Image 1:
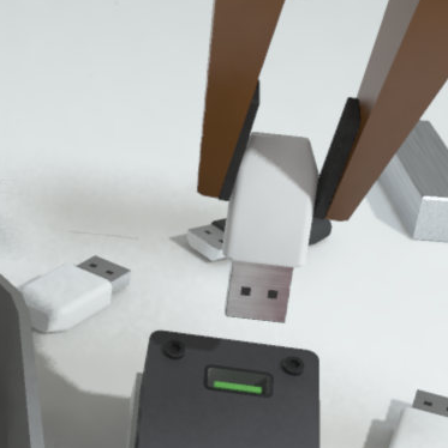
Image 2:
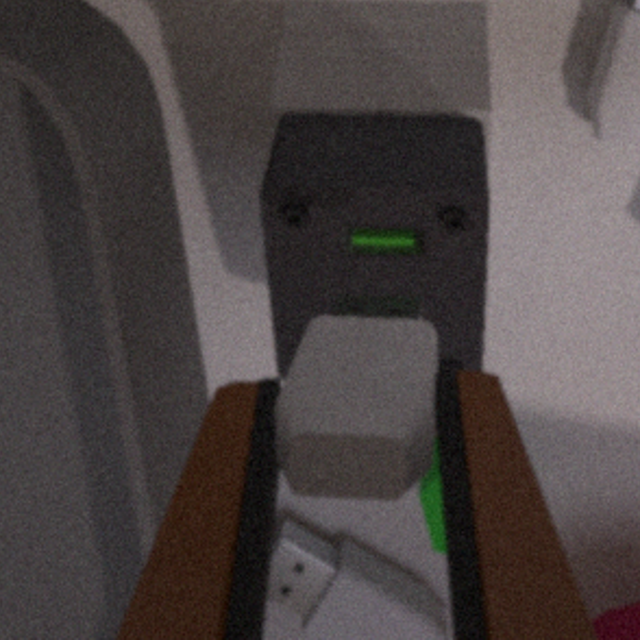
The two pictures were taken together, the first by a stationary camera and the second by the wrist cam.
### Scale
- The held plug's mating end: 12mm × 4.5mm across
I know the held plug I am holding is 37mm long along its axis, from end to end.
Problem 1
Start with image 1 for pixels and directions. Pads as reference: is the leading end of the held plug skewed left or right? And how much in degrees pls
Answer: Right, 5 degrees
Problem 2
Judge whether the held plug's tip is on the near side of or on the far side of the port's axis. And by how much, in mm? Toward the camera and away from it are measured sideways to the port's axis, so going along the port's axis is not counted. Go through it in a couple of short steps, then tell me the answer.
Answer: Image 1: leading end at (254, 317), port at (238, 381)
Image 2: leading end at (379, 312), port at (382, 241)
Let g be the gap along the axis, d the offset away from image 1's camera, and s the offset to the right in image 1
s ≈ -0.1 mm
In image 1 it looks 13.2 mm out along the axis: 0.64 g + 0.77 d = 13.2
In image 2 it looks 8.9 mm out along the axis: 0.75 g - 0.66 d + 0.06 s = 8.9
Solving: g = 15.6 mm, d = 4.2 mm
=> Far side, 4.2 mm
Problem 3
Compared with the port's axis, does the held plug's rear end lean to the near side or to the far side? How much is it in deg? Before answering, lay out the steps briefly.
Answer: If it were straight, the held plug would be seen about 42° from end-on
It's seen about 74° from end-on
Its rear end leans 74 - 42 = 32° to the far side, so its leading end points to the near side
=> Far side, 32 degrees
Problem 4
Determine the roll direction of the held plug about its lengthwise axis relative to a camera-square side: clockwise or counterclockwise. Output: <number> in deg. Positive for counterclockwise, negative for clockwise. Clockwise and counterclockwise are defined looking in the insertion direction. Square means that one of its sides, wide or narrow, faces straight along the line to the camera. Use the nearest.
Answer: +6
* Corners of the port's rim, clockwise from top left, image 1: (208, 367), (269, 375), (269, 395), (207, 386)
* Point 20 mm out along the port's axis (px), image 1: (255, 317)
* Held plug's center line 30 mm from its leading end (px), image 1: (275, 170)
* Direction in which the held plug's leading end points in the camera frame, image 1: [-0.09, 0.96, 0.27]
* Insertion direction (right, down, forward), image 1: [-0.05, 0.67, 0.74]
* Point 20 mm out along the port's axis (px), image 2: (374, 363)
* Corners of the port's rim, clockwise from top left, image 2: (342, 228), (423, 230), (423, 254), (343, 252)
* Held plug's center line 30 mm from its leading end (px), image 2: (354, 427)
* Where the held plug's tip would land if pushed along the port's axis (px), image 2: (385, 221)
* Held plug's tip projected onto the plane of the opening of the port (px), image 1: (241, 365)
